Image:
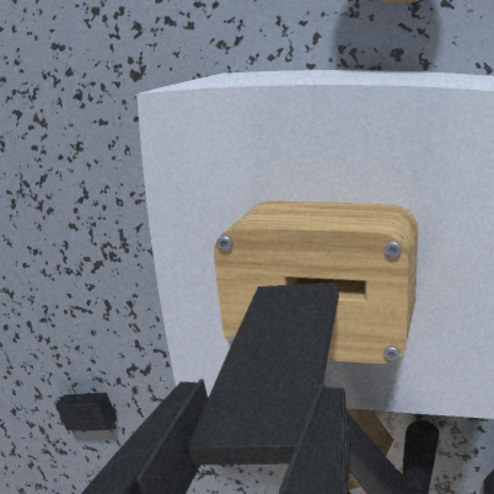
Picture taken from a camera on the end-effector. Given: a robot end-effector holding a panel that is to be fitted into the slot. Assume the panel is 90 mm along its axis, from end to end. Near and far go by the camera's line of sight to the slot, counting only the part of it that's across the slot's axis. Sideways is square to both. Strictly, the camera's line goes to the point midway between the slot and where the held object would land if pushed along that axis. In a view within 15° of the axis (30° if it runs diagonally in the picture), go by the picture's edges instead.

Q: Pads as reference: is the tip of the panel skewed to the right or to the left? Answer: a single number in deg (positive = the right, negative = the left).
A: -7
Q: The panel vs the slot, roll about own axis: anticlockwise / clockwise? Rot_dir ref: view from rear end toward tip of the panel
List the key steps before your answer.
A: Across its tip, its midline runs from (259, 293) to (338, 289)
Matched to the slot, that would run from (259, 291) to (338, 291)
So it's rolled about 3° anticlockwise
Final answer: Anticlockwise
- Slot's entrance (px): (324, 288)
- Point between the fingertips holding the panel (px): (265, 410)
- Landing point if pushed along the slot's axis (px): (306, 279)
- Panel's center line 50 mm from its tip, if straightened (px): (253, 362)
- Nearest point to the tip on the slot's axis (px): (317, 301)
